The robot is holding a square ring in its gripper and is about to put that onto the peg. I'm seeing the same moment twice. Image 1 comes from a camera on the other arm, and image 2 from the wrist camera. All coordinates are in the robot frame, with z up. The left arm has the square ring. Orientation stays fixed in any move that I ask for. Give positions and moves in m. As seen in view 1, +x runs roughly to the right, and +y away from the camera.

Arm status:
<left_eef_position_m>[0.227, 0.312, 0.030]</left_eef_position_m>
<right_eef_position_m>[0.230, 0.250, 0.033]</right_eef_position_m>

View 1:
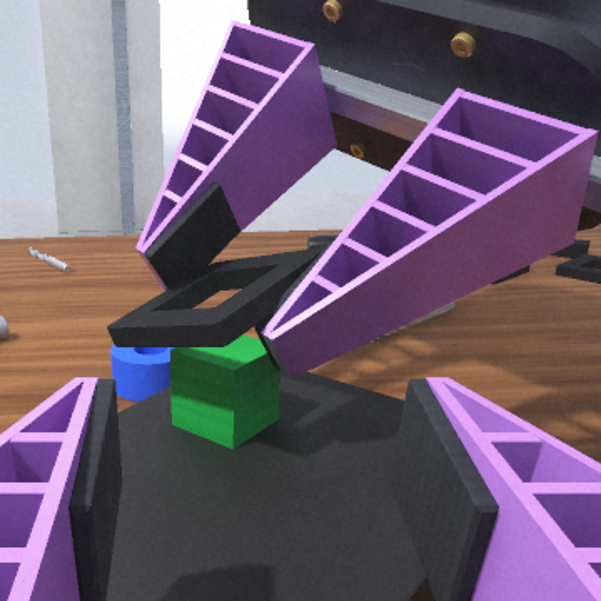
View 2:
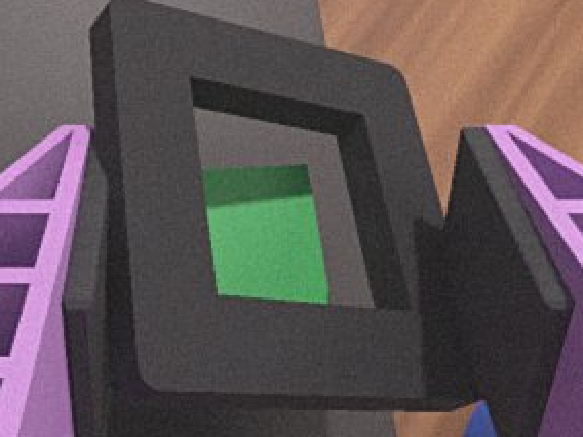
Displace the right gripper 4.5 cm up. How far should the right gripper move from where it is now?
[0.000, 0.000, 0.045]

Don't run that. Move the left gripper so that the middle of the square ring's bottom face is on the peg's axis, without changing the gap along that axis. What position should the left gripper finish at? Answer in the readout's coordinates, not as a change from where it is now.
[0.228, 0.313, 0.030]
